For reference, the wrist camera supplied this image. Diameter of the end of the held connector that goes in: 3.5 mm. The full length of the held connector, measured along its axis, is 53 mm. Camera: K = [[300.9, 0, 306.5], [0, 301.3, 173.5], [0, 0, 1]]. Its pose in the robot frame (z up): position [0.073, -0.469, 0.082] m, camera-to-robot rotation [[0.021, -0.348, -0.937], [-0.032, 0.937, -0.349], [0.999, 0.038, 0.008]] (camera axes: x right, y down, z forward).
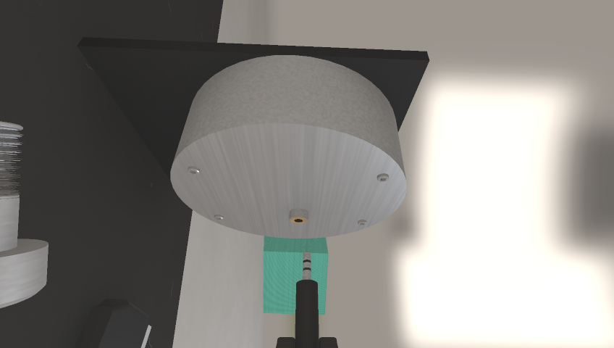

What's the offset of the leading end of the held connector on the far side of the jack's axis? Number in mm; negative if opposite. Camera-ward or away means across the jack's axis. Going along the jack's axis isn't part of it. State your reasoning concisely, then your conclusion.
Tip at [306, 252], jack at [298, 220]
Gap along the axis ≈ 14.8 mm
Pushed straight in, it lands at [307, 221]
Its miss has a component of 0.5 px to the far side
Scale that way ≈ 0.85 px/mm
Offset = 0.5 / 0.85 = 0.6 mm
Final answer: +0.6
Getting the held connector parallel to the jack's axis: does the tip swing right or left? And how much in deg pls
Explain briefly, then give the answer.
Tip at [306, 252]
30 mm back along its center line: [306, 325]
If it were straight, that would be at [304, 328]
The difference has a component of 1.8 px right
At about 2.61 px/mm, that's 1.8 / 2.61 = 0.7 mm
Its rear end leans asin(0.7 / 30) = 1° that way, so its tip points left
Final answer: 1° right
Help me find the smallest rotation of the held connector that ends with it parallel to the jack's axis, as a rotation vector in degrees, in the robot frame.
[-1, 0, 10]
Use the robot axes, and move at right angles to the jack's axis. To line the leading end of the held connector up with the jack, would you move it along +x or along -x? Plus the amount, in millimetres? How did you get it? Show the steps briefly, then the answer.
Move right ≈ -4.3 mm, along [0.00, 0.00, 1.00]
Move to the far side ≈ -0.6 mm, along [-0.98, 0.20, 0.00]
x: -4.3 × 0.0 + -0.6 × -0.98 = 0.6 mm
Final answer: 0.6 mm +x
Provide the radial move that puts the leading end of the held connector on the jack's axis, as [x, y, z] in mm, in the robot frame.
[0.6, -0.1, -4.3]
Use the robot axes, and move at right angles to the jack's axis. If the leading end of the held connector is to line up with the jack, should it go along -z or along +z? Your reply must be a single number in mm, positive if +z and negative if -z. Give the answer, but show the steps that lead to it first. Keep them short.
Move right ≈ -4.3 mm, along [0.00, 0.00, 1.00]
Move to the far side ≈ -0.6 mm, along [-0.98, 0.20, 0.00]
z: -4.3 × 1.0 + -0.6 × 0.0 = -4.3 mm
Final answer: -4.3
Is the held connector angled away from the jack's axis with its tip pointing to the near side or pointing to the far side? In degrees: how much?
10° to the far side
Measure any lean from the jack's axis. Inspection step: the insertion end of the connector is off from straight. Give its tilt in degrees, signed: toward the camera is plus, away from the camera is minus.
-10°
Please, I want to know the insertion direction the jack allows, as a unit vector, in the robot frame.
[-0.20, -0.98, 0.00]
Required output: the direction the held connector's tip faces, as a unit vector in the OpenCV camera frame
[0.00, -0.75, 0.67]
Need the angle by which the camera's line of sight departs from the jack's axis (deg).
67
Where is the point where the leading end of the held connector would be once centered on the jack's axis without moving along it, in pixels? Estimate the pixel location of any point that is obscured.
[297, 251]
